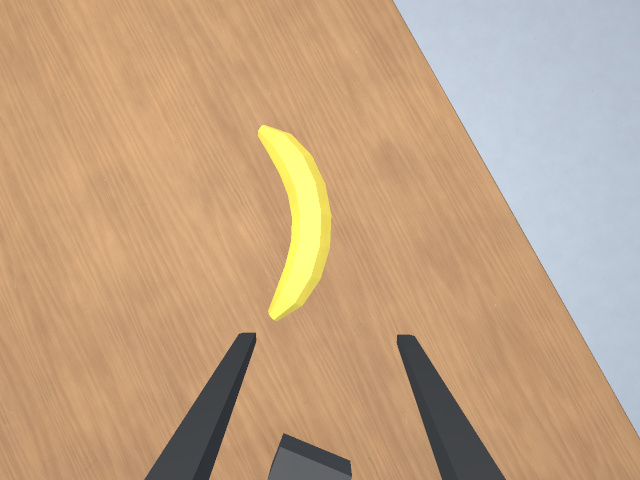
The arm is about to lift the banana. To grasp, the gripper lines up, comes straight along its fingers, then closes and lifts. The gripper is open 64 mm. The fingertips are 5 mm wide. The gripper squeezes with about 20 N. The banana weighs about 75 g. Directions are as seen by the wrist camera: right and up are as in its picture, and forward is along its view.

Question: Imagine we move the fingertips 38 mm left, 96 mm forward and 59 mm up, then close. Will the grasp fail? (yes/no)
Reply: yes
